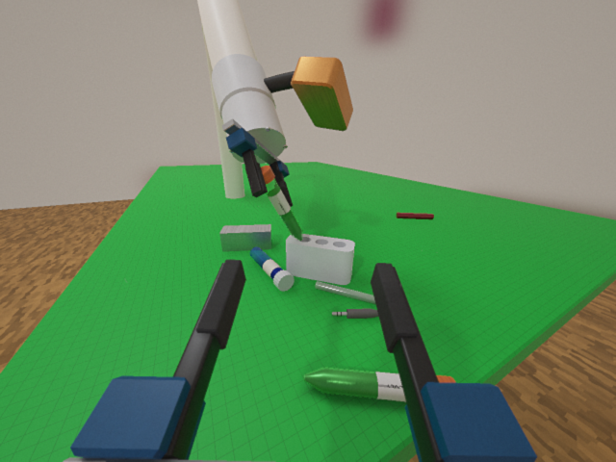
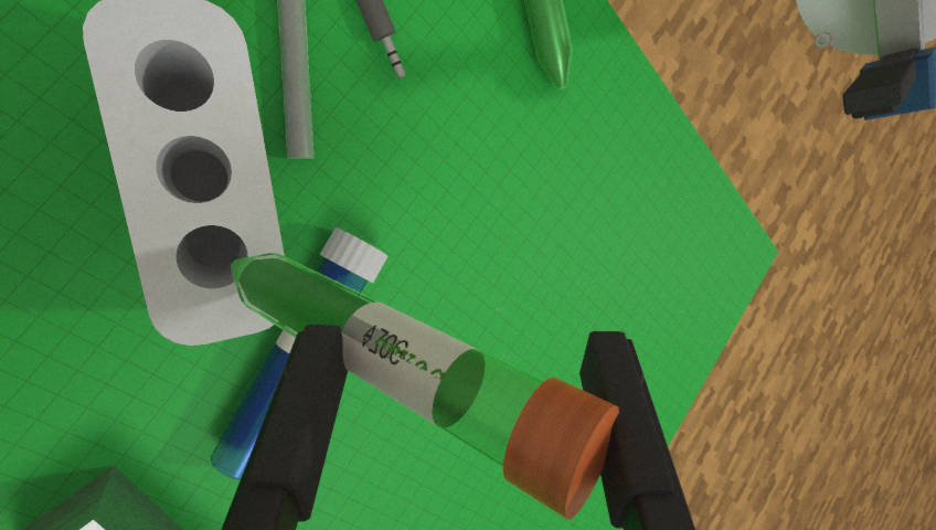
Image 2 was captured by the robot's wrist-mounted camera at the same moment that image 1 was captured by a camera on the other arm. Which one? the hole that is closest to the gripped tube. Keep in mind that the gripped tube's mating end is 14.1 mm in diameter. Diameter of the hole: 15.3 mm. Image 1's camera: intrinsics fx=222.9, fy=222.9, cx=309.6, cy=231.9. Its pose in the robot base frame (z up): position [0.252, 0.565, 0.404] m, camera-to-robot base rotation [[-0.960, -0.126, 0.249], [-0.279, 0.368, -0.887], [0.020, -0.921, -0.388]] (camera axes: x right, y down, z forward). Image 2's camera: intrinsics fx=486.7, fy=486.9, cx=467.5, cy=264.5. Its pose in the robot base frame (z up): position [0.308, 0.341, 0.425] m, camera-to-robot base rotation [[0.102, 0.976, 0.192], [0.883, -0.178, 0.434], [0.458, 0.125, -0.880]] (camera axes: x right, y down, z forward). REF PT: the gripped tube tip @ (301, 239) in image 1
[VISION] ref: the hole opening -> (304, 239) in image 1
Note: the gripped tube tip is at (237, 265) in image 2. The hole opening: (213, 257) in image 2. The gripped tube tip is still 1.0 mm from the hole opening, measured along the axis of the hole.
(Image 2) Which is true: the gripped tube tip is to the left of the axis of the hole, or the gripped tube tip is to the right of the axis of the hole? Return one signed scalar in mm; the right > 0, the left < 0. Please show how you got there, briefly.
Tip at (237, 265), hole at (213, 257)
Gap along the axis ≈ 1.0 mm
Pushed straight in, it lands at (237, 265)
Its miss has a component of 23.8 px to the right
Scale that way ≈ 4.61 px/mm
Offset = 23.8 / 4.61 = 5.2 mm
Final answer: 5.2

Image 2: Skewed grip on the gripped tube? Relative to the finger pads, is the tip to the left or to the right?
left

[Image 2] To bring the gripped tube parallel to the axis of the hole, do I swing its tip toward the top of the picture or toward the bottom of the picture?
down

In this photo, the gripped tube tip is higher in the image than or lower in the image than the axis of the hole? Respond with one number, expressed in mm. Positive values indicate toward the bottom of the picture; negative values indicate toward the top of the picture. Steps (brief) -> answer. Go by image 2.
Tip at (237, 265), hole at (213, 257)
Gap along the axis ≈ 1.0 mm
Pushed straight in, it lands at (237, 265)
Its miss has a component of 9.5 px toward the bottom of the picture
Scale that way ≈ 4.1 px/mm
Offset = 9.5 / 4.1 = 2.3 mm
Final answer: 2.3

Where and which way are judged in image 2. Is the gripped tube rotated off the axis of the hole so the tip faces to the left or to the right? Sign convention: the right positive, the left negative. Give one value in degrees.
-26

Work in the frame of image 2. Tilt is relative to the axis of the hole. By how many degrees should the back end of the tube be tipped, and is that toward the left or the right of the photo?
26°, toward the left.
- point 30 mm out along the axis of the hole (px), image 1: (305, 215)
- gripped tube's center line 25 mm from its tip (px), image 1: (292, 224)
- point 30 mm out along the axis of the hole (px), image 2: (212, 275)
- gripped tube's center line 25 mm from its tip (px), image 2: (300, 300)
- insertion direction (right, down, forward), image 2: [-0.46, -0.13, 0.88]
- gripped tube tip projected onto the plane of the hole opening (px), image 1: (301, 240)

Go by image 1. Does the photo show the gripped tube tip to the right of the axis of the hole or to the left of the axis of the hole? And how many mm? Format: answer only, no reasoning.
4.2 mm left
